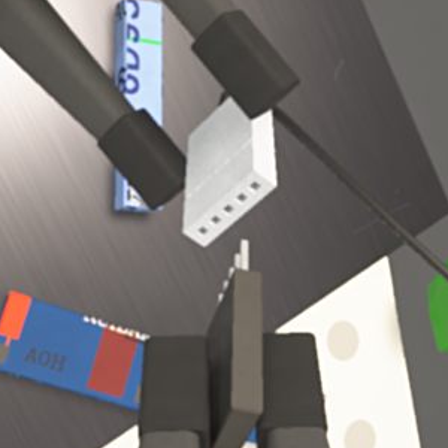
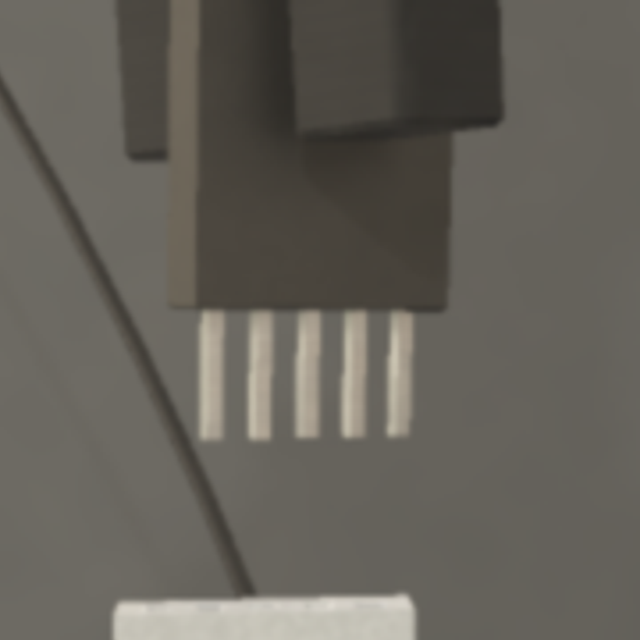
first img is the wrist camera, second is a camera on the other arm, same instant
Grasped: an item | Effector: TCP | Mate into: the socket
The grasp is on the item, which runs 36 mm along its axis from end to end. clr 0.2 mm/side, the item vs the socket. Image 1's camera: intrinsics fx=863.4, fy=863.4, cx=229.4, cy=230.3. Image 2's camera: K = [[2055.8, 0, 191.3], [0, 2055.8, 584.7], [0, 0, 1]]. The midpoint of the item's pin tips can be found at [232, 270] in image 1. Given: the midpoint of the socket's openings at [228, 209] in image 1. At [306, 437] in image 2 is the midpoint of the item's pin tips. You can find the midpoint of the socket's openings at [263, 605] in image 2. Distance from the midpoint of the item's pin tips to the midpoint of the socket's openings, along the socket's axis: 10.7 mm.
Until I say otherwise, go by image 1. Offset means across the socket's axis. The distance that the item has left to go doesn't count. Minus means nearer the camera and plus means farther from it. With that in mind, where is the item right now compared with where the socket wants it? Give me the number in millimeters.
+4.9 mm
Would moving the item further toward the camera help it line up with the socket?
Yes
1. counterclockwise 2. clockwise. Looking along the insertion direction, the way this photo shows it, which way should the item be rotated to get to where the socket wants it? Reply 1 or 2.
2
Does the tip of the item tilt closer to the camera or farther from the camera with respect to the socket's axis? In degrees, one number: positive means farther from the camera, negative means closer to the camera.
-2
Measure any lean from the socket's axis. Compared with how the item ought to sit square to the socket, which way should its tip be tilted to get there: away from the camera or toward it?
Away from the camera
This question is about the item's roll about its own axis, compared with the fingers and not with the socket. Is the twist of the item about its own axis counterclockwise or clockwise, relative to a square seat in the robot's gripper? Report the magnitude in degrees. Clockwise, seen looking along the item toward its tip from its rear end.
clockwise, 18 degrees
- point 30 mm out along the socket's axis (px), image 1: [228, 333]
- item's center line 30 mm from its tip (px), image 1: [229, 413]
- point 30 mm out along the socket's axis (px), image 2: [252, 138]
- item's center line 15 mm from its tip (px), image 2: [311, 208]
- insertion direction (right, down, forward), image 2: [0.03, 0.99, 0.15]
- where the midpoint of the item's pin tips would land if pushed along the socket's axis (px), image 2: [309, 595]
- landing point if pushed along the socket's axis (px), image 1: [232, 230]
